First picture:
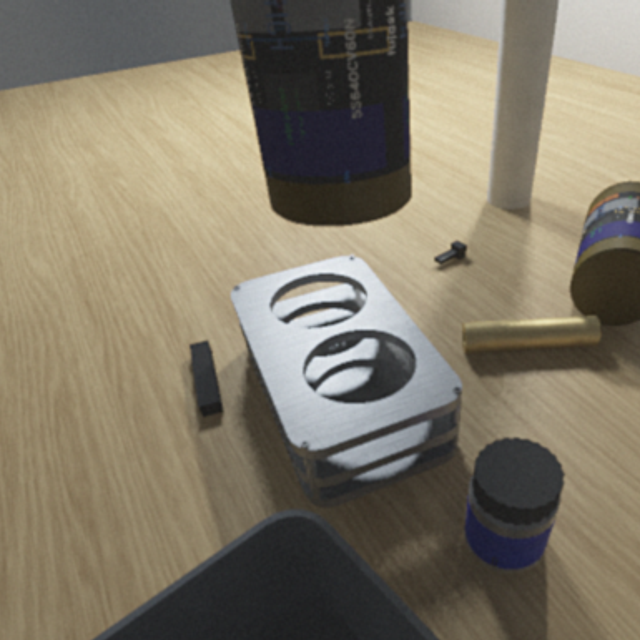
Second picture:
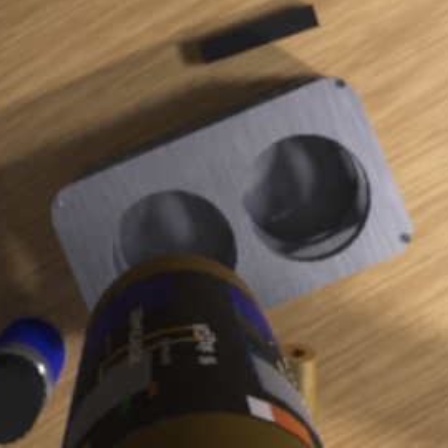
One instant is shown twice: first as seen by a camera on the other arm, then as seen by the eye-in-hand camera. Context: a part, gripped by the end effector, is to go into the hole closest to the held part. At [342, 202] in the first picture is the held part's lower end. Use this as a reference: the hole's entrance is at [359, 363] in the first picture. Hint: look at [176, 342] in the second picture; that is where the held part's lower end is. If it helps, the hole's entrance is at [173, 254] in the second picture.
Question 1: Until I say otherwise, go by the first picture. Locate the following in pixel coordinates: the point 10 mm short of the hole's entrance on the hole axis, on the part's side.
[358, 348]

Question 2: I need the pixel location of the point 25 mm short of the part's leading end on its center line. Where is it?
[335, 136]

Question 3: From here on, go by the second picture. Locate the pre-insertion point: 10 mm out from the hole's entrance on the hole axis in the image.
[172, 261]

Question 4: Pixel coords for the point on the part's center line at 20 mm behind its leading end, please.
[180, 376]

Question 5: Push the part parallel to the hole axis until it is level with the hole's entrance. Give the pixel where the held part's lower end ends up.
[185, 253]

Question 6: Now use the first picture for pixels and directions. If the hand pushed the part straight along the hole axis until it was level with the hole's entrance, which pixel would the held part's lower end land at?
[359, 356]

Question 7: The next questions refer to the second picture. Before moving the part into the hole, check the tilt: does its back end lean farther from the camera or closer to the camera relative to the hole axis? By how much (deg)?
1° closer

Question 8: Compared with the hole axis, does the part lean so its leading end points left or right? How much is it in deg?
6° left

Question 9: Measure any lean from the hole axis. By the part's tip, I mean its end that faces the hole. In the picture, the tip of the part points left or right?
left

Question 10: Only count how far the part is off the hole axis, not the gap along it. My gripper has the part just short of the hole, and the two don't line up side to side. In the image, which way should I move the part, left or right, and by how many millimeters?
Left, 5.4 mm

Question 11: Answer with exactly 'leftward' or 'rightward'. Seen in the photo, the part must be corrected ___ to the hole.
leftward
